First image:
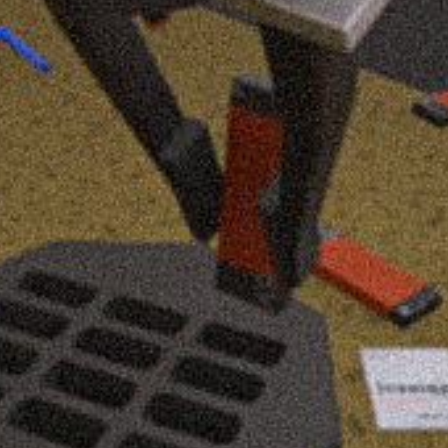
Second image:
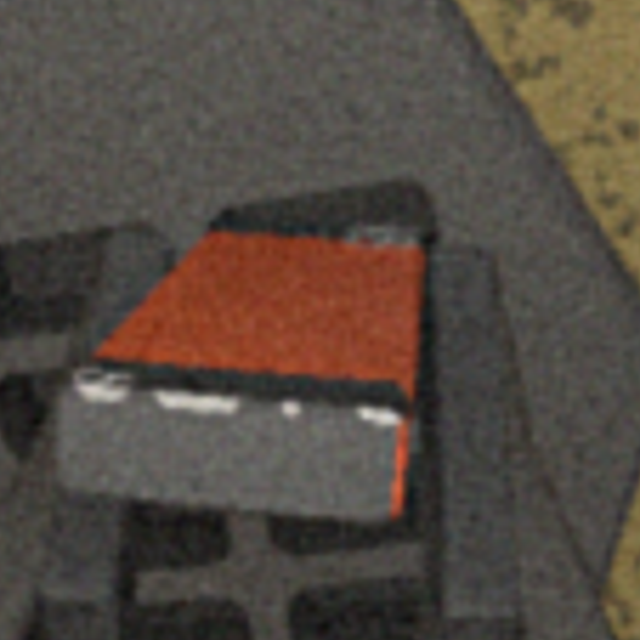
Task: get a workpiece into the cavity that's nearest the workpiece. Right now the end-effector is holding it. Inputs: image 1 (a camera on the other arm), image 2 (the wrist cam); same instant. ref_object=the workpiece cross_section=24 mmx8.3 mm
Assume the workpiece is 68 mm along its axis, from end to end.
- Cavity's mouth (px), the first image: [240, 343]
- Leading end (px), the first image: [251, 297]
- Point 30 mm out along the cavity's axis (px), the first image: [244, 266]
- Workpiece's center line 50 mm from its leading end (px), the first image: [267, 147]
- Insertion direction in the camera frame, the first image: [-0.01, 0.78, 0.62]
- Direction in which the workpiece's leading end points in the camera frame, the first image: [-0.05, 0.83, 0.56]
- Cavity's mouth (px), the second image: [323, 244]
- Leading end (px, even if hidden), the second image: [319, 254]
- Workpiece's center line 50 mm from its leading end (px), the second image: [260, 381]
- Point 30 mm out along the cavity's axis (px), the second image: [300, 321]
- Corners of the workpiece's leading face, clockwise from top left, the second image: [223, 218], [420, 230], [416, 289], [220, 277]
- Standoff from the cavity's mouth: 16.8 mm
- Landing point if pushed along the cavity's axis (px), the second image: [331, 217]
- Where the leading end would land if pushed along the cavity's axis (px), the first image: [248, 338]
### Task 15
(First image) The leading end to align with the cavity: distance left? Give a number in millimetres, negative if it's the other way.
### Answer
2.6
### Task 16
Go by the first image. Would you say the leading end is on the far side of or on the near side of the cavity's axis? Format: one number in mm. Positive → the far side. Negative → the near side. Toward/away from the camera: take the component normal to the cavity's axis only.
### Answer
2.6
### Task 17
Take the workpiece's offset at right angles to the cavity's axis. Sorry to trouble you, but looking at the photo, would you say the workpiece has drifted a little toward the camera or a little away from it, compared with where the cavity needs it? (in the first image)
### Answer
away
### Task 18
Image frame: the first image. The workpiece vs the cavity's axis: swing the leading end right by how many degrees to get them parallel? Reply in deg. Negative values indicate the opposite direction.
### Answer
1.8
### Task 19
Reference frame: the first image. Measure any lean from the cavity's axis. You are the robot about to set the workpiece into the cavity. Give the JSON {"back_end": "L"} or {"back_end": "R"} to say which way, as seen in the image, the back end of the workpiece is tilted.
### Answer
{"back_end": "R"}
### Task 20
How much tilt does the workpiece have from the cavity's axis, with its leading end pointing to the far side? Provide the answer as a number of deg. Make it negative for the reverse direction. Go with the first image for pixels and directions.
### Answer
-4.2
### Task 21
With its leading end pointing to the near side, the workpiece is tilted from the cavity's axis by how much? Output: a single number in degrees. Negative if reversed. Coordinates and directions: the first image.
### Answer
4.2
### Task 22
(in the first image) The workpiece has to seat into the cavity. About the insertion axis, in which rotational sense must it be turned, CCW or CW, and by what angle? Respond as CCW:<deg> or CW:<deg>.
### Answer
CCW:13.1
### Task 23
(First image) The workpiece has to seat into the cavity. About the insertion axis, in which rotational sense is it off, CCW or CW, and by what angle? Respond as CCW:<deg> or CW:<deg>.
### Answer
CW:13.1
